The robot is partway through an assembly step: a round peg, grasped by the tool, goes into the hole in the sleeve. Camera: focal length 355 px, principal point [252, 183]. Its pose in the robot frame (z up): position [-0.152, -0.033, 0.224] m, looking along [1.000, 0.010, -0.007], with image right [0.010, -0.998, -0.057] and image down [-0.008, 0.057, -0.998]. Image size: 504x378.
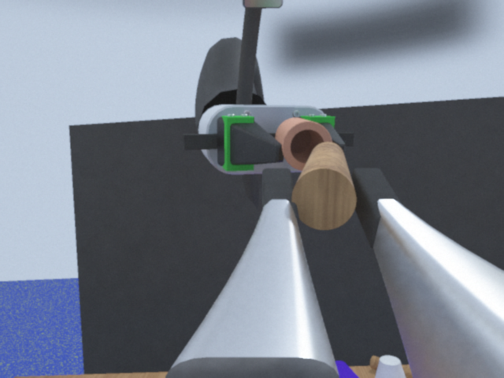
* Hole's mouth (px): [307, 146]
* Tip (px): [327, 158]
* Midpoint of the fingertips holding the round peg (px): [320, 182]
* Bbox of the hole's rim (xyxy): [290, 129, 324, 163]
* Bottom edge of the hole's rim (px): [306, 163]
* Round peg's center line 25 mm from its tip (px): [326, 166]
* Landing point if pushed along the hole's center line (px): [326, 158]
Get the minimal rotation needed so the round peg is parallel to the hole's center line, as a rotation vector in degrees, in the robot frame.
[-3, -2, 12]
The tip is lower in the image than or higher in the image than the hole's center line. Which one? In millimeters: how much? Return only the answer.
5.4 mm lower
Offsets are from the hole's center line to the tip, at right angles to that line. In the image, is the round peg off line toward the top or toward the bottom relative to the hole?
Toward the bottom
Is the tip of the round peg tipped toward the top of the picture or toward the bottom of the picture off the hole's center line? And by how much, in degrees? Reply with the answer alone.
1 degree down
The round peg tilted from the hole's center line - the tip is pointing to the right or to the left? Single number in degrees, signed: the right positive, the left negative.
13
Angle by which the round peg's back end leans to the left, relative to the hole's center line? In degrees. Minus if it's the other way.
13
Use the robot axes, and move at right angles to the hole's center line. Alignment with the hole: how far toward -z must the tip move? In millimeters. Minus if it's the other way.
-5.8
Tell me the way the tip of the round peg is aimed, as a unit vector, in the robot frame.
[0.96, -0.22, 0.17]
